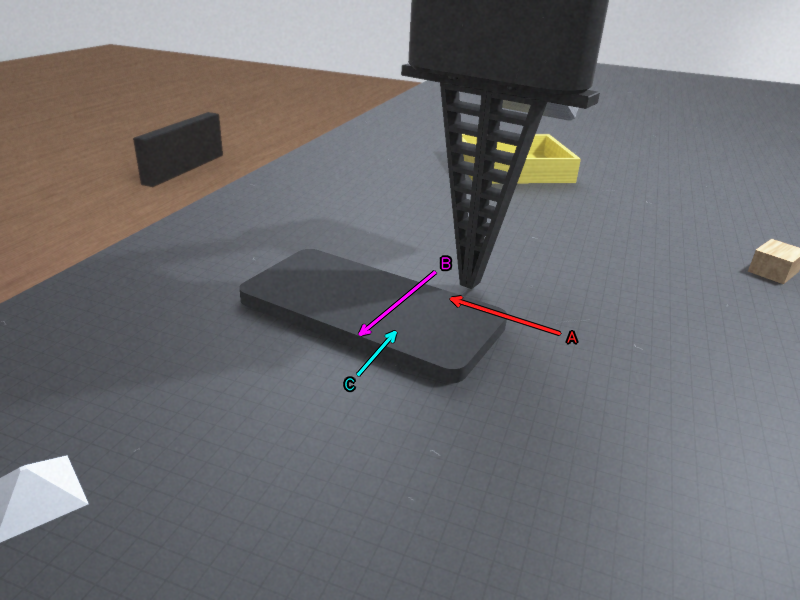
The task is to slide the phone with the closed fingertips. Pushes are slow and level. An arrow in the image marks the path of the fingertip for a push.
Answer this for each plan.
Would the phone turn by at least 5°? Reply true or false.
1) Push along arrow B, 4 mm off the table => true
